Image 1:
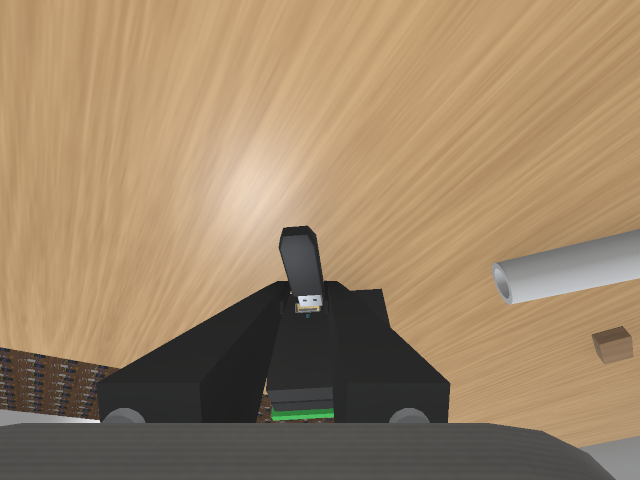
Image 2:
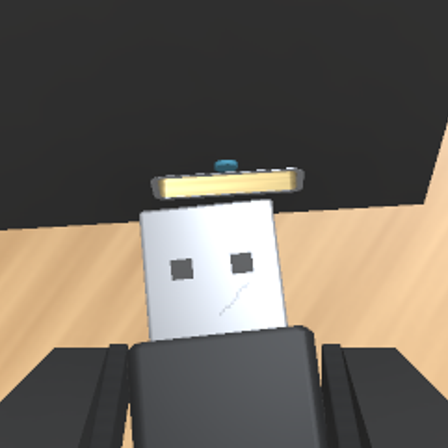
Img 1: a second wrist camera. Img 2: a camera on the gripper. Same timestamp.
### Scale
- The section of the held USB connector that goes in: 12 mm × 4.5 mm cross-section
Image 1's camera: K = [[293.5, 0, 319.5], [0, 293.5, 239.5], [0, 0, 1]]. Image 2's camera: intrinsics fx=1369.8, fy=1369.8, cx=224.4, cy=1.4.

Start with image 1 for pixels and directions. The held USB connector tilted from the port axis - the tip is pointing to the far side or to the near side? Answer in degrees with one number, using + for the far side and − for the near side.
-1

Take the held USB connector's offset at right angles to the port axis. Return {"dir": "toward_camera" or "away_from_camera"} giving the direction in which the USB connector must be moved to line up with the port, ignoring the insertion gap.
{"dir": "toward_camera"}

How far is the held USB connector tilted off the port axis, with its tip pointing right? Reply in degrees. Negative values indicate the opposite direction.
3

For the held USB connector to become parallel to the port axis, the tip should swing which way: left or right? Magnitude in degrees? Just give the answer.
3° left

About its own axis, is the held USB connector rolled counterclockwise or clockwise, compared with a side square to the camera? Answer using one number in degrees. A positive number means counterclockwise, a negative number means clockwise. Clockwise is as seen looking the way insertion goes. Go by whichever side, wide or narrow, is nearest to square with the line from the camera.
-12
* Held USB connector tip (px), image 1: (311, 302)
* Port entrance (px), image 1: (307, 307)
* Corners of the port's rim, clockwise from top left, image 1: (296, 304), (319, 302), (319, 310), (296, 312)
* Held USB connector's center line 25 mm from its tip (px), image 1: (304, 273)
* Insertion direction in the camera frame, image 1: [0.05, 0.71, 0.70]
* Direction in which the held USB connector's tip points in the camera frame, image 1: [0.11, 0.72, 0.69]
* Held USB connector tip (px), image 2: (205, 211)
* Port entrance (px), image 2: (227, 184)
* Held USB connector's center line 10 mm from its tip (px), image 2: (217, 321)
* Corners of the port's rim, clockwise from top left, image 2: (156, 179), (297, 170), (296, 189), (161, 197)
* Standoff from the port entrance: 2 mm
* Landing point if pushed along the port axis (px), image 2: (204, 190)
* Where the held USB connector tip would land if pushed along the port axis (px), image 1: (311, 304)
